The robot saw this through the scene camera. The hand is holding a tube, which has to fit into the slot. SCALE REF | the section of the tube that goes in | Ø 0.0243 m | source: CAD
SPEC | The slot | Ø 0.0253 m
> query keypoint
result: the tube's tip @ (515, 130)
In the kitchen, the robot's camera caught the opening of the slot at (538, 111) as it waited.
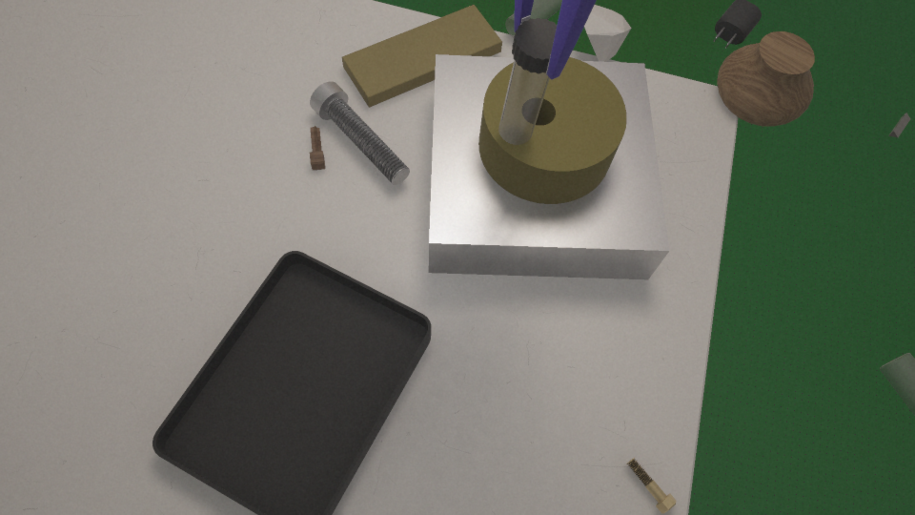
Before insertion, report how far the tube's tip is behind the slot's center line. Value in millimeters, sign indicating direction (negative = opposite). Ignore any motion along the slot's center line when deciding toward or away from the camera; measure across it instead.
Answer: -26
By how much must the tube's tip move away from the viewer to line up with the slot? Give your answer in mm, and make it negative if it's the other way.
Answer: +26
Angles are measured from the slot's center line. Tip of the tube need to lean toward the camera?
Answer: Yes
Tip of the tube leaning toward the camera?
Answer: No
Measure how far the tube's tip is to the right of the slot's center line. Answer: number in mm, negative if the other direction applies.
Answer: -13
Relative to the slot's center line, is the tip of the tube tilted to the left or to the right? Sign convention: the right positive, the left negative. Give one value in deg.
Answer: -2
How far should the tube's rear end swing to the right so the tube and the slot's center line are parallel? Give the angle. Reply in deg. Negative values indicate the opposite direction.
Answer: -2
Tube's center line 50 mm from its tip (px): (527, 87)
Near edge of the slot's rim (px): (535, 125)
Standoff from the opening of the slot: 6 mm
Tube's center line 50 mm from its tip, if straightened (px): (524, 84)
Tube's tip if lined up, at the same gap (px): (540, 105)
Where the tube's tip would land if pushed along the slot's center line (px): (514, 136)
